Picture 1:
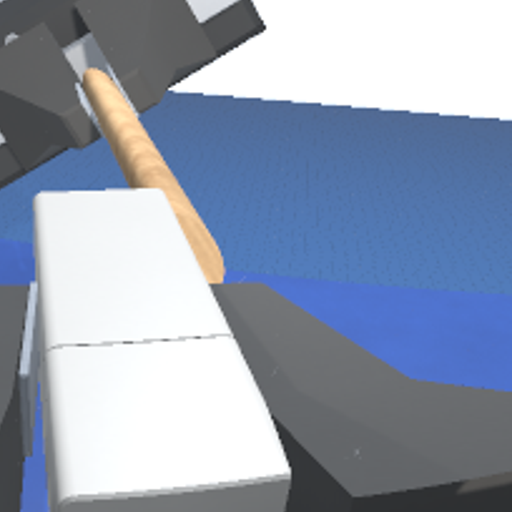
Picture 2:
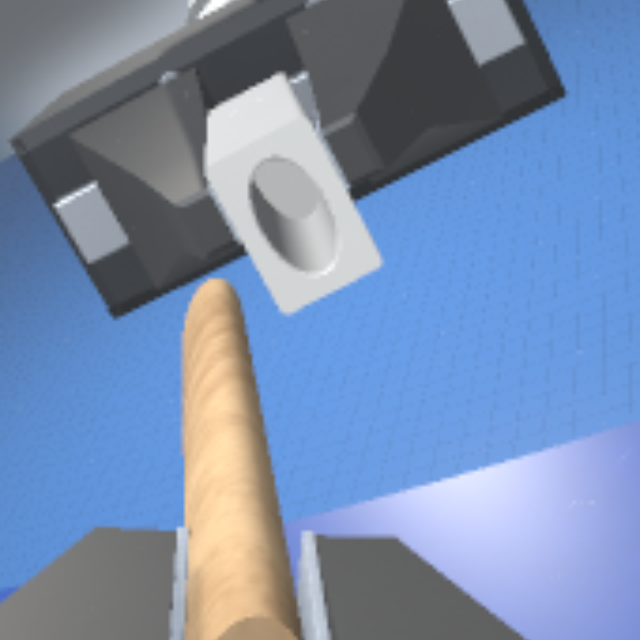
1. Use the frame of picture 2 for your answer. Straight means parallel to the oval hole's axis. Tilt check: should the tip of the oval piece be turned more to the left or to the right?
right

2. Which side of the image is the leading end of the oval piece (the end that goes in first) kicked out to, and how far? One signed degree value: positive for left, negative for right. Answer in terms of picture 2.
2.0°

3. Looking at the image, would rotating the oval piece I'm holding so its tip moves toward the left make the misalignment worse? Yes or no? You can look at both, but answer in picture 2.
Yes

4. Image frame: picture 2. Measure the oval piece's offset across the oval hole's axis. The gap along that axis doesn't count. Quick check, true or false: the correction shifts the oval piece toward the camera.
True

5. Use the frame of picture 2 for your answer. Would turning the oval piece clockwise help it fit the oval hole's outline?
No.

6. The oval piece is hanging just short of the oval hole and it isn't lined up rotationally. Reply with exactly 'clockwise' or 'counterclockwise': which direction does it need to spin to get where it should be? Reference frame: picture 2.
counterclockwise

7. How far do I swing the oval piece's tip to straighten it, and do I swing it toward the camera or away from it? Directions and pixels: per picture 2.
2.5°, toward the camera

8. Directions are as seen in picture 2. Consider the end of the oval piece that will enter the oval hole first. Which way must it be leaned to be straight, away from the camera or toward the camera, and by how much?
Toward the camera, 2.5°

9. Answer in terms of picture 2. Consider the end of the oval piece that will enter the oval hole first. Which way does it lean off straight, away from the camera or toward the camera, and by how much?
Away from the camera, 2.5°

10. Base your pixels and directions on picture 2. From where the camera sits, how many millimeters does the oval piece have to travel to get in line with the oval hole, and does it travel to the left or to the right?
13.3 mm, to the right

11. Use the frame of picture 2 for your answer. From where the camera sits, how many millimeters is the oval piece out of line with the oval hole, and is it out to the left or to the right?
13.3 mm, to the left

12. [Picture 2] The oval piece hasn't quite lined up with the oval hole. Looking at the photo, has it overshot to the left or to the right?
It has overshot to the left.
